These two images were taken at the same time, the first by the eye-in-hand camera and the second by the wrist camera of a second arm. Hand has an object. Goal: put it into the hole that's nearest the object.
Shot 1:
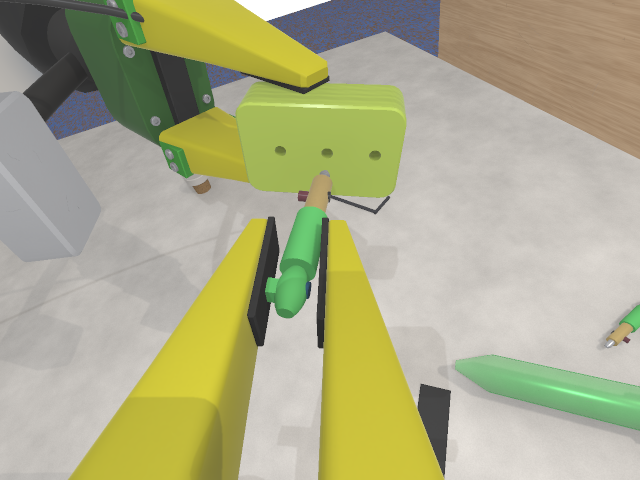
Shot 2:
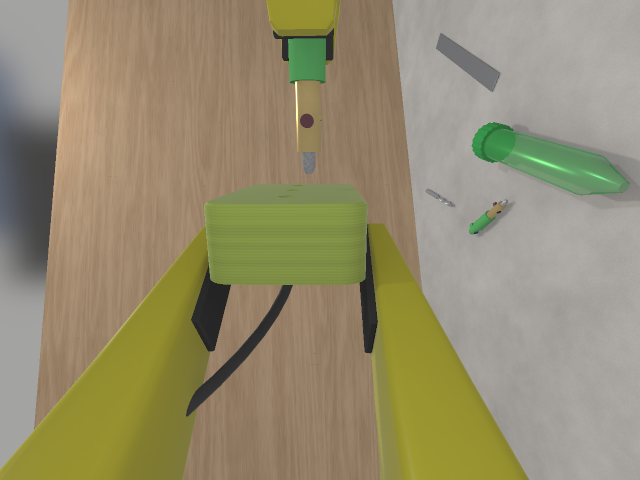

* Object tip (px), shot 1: (325,172)
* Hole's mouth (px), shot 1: (327,153)
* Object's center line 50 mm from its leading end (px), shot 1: (294,280)
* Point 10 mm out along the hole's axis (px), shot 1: (324,169)
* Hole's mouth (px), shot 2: (293,190)
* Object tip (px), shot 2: (309,173)
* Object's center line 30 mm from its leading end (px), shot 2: (307,63)
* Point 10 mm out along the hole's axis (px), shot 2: (292,156)
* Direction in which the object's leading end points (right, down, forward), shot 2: [0.01, 0.95, 0.30]
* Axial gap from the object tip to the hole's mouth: 5.0 mm
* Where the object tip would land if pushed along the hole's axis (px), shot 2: (309,190)
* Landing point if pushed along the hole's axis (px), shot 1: (326,164)
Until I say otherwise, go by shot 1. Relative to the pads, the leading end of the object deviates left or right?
Right
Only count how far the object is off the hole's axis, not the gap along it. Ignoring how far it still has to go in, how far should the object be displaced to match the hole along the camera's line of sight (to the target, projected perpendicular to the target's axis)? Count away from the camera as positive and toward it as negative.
-4.8 mm
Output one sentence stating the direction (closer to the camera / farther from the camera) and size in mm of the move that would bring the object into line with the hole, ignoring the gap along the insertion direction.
Move it 4.8 mm closer to the camera.
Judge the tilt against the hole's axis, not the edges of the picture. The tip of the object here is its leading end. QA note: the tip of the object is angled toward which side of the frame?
Right
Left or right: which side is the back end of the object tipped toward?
Left
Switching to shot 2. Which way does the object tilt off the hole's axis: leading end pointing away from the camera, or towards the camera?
Away
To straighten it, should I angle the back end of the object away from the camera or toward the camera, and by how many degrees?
Away from the camera, 4 degrees
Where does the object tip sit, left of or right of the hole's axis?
Right
